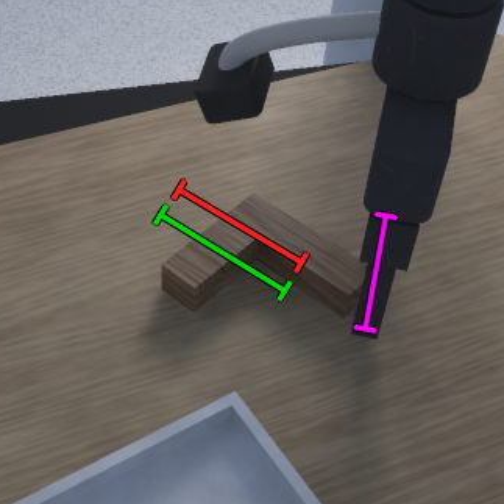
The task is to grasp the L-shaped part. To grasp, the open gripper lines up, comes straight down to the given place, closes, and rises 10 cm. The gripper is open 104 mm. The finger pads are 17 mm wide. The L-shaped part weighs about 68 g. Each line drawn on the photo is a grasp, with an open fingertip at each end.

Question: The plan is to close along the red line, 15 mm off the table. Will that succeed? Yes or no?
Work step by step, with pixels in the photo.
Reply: Open fingertips: (178, 189) and (301, 262)
Way in: a finger hits the L-shaped part at (310, 247).
Answer: No
